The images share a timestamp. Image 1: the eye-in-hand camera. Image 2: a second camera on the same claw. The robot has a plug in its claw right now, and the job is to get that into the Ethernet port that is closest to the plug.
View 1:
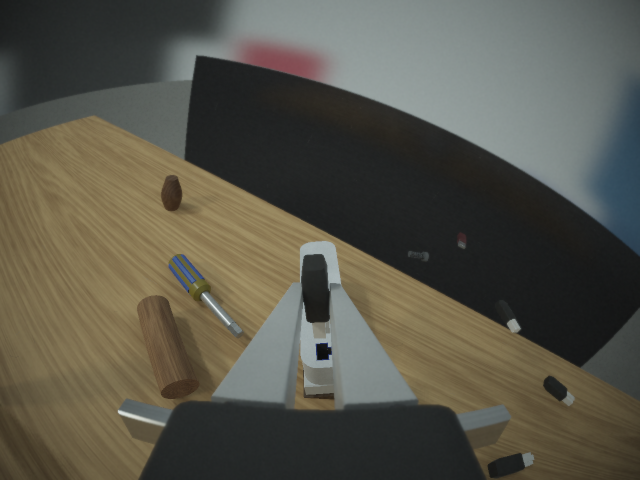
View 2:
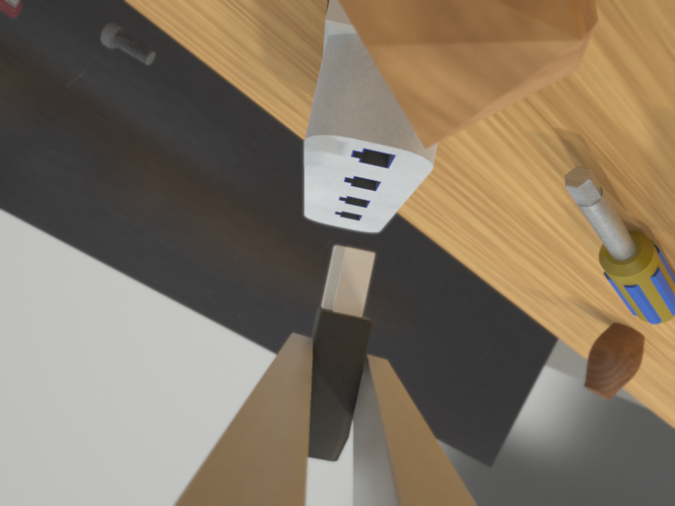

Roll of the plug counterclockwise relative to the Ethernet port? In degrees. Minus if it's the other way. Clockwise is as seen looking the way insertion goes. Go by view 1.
-3

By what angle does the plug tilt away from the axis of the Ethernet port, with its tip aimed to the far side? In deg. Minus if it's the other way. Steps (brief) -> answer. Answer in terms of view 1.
If it were straight, the plug would be seen about 36° from end-on
It's seen about 41° from end-on
Its back end leans 41 - 36 = 5° to the far side, so its tip points to the near side
Final answer: -5

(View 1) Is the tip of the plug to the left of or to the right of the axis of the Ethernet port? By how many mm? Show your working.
Tip at (320,330), Ethernet port at (322,351)
Gap along the axis ≈ 22.3 mm
Pushed straight in, it lands at (322,351)
Its miss has a component of 0.0 px right
Scale that way ≈ 1.63 px/mm
Offset = 0.0 / 1.63 = 0.0 mm
Final answer: 0.0 mm
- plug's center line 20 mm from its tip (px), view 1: (317,305)
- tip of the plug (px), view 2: (357,249)
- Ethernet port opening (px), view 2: (376,158)
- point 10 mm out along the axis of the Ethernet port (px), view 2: (368,199)
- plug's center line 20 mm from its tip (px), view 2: (340,334)
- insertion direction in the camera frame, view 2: [0.20, -0.97, 0.11]
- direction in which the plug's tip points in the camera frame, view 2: [0.20, -0.98, 0.02]
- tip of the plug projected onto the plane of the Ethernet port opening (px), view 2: (376,158)
